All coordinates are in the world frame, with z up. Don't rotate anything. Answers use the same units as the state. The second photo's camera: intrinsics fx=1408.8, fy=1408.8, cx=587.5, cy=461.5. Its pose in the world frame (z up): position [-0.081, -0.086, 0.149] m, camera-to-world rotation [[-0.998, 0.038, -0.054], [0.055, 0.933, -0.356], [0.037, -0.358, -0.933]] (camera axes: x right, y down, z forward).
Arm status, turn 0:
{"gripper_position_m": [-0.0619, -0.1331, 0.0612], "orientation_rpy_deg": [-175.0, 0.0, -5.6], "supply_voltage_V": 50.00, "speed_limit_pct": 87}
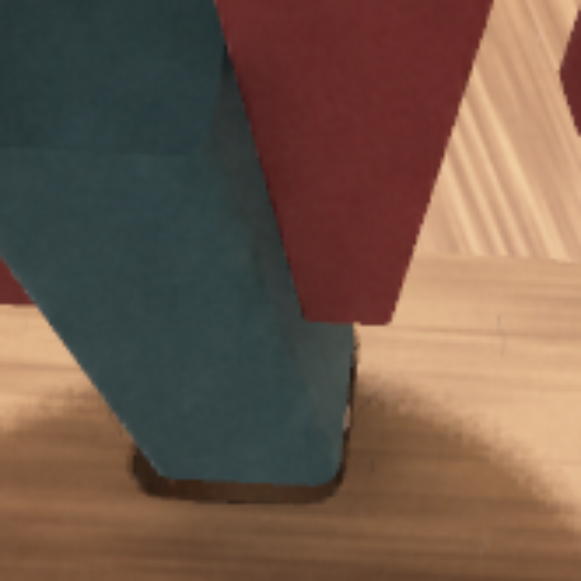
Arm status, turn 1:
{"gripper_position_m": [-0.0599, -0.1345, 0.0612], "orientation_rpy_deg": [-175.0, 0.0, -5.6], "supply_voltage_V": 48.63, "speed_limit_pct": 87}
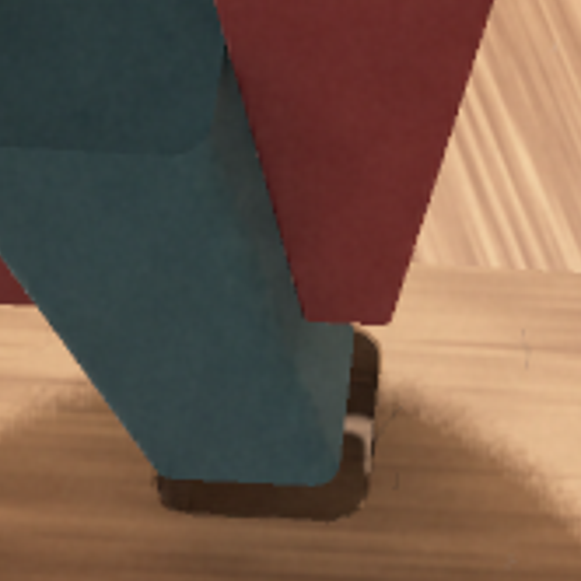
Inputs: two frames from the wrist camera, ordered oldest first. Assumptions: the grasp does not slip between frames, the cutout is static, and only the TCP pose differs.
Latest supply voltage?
48.63 V
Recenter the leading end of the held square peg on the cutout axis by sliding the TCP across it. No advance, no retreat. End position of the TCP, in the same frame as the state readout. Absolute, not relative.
[-0.0607, -0.1337, 0.0612]
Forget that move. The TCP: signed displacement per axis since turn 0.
[0.0020, -0.0014, 0.0000]
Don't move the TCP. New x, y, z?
[-0.0599, -0.1345, 0.0612]
